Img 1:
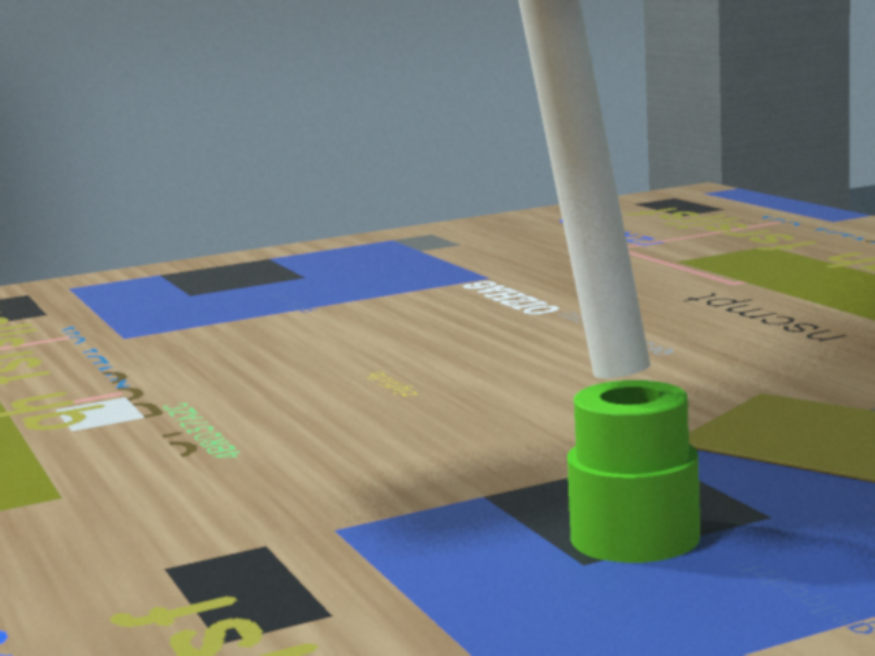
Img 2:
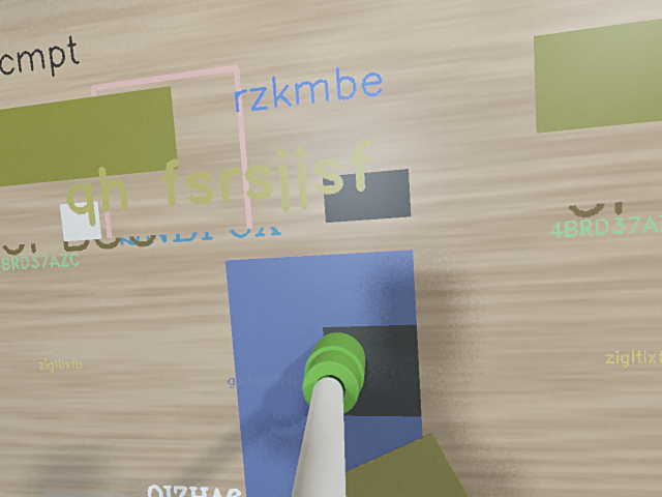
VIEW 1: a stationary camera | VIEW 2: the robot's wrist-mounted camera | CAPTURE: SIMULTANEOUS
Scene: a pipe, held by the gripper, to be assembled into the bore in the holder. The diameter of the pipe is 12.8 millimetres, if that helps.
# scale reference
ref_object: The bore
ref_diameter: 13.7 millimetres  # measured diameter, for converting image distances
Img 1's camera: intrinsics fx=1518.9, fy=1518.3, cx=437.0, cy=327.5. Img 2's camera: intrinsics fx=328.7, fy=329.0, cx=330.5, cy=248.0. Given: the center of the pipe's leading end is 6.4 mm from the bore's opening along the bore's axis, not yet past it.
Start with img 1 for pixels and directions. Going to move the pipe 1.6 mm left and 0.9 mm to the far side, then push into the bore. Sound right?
No. That move goes the wrong way. Tilt the pipe's back end 9° right and 2° to the near side, pivoting on its tip. Shift the pipe 1.6 mm right and 0.9 mm to the far side. Then guide it straight in.
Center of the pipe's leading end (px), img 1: x=622, y=369
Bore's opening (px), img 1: x=630, y=395
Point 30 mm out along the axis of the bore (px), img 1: x=625, y=264
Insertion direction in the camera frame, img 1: [0.06, 0.97, 0.25]
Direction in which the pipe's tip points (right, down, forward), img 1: [0.21, 0.96, 0.19]
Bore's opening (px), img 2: x=330, y=389
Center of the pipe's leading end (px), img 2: x=327, y=392
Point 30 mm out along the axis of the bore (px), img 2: x=318, y=431
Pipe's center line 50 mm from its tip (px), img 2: x=321, y=463
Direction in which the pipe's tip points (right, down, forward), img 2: [0.03, 0.04, 1.00]
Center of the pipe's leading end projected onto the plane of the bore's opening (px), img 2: x=329, y=385
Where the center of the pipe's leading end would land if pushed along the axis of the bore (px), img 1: x=623, y=397
